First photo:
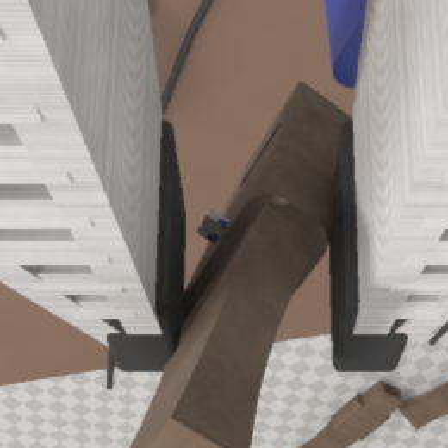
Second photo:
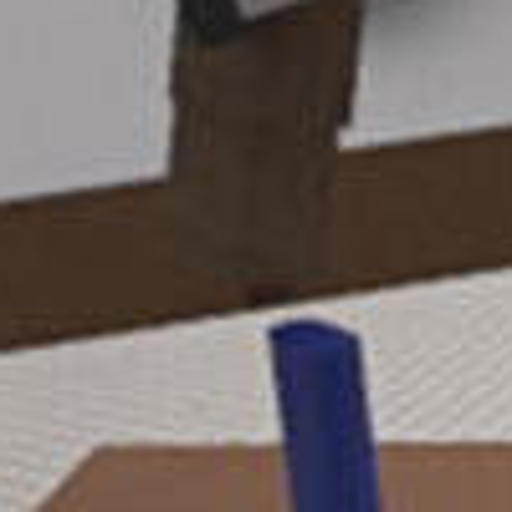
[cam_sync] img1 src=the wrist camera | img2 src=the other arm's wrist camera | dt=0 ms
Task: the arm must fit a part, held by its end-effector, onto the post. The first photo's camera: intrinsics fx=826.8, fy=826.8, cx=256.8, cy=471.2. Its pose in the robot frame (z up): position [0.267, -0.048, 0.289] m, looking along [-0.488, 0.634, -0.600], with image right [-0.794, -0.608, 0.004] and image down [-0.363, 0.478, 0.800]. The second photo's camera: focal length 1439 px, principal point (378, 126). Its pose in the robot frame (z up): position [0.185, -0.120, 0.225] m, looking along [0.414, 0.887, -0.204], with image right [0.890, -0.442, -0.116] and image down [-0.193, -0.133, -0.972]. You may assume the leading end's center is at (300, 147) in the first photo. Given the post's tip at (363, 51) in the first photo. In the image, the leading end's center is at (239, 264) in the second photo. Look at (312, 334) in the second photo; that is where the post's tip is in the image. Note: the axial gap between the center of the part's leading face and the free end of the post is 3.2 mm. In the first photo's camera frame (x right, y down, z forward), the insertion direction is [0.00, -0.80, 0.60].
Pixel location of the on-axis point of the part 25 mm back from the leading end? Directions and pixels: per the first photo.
(263, 239)
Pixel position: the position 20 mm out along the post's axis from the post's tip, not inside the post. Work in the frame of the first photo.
(378, 140)
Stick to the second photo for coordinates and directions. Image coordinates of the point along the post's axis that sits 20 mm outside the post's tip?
(281, 98)
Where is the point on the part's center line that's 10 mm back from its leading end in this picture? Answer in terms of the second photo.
(251, 155)
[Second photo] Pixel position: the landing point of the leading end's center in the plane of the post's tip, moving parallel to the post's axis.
(244, 297)
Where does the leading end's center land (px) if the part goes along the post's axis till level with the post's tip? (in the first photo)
(300, 134)
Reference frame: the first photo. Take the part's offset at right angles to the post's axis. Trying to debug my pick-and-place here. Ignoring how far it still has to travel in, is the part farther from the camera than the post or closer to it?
Farther
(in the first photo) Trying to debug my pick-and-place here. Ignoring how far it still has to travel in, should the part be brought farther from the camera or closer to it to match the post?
Closer
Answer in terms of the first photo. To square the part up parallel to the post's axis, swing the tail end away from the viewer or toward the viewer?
away
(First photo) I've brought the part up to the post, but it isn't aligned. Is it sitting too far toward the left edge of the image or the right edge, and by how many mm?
The left edge, 9.3 mm
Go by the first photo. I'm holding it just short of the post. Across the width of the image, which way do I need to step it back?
To the right.
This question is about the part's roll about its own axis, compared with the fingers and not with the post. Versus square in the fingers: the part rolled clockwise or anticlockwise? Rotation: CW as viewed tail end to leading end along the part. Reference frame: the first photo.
clockwise
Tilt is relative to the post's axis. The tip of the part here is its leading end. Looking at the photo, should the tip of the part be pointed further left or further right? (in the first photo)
It should be pointed further left.
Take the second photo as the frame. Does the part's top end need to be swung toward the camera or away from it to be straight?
The top end needs to be swung toward the camera.
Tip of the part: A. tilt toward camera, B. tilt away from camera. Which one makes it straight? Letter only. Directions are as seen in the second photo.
B
